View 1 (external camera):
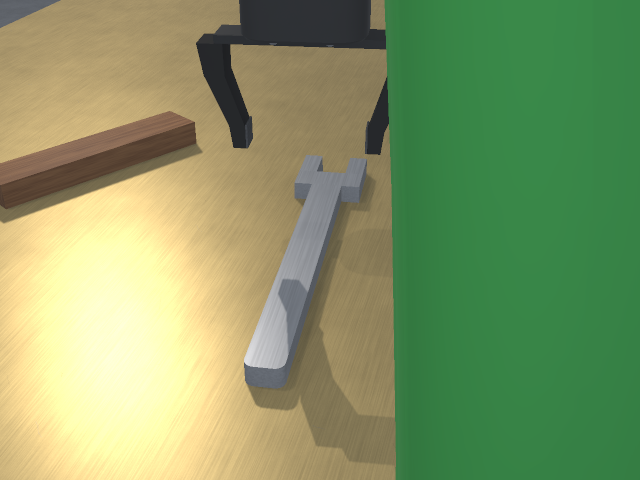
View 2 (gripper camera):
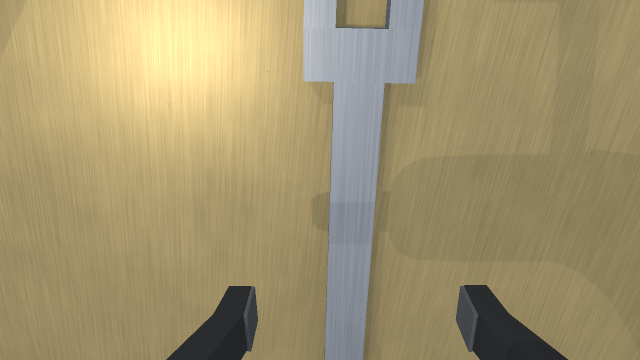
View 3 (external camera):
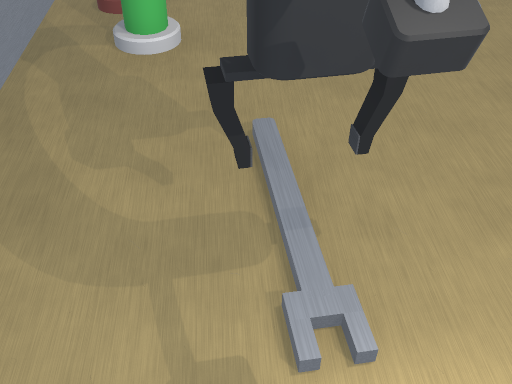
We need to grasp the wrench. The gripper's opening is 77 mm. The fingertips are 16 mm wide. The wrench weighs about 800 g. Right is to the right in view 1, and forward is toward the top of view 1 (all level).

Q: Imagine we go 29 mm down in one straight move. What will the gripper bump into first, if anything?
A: Nothing
